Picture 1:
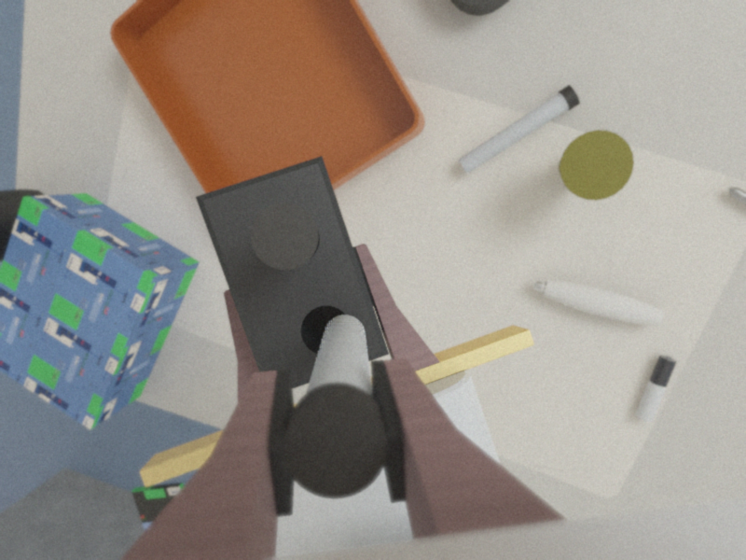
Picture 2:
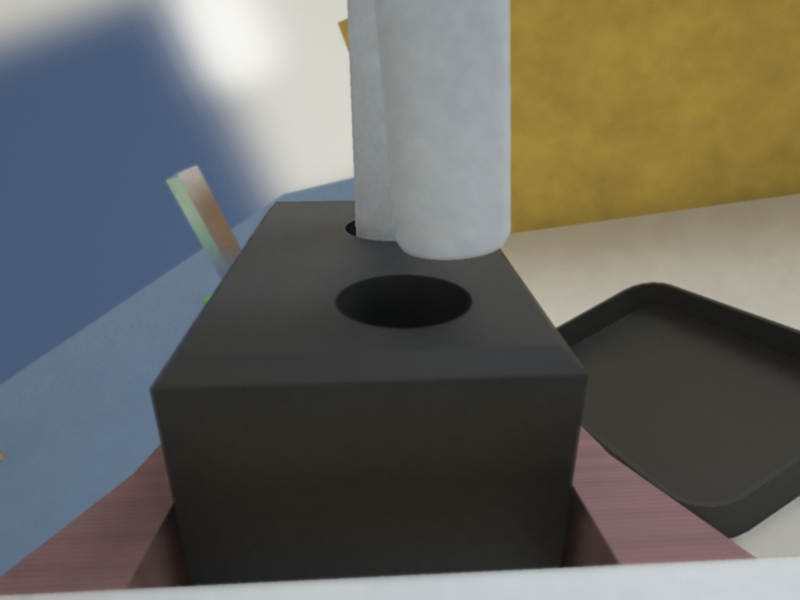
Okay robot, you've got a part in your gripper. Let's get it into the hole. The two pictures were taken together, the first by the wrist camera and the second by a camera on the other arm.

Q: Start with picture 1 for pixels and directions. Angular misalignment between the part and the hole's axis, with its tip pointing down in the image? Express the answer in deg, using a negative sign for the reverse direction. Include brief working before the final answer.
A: Tip at (344, 334)
50 mm back along its center line: (340, 386)
If it were straight, that would be at (359, 381)
The difference has a component of 5.0 px down in the image
At about 5.47 px/mm, that's 5.0 / 5.47 = 0.9 mm
Its rear end leans asin(0.9 / 50) = 1° that way, so its tip points up in the image
Final answer: -1
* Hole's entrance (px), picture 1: (326, 330)
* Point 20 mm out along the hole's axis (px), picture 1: (327, 343)
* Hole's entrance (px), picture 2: (403, 298)
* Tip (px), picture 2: (452, 242)
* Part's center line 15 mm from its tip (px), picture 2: (445, 78)
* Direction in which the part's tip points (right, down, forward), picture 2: [0.08, 0.92, 0.39]
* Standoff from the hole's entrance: 6.6 mm
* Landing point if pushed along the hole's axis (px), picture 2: (450, 303)
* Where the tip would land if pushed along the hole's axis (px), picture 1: (343, 330)

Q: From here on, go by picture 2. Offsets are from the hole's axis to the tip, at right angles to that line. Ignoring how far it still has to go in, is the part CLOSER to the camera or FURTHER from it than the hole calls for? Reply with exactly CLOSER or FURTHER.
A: CLOSER
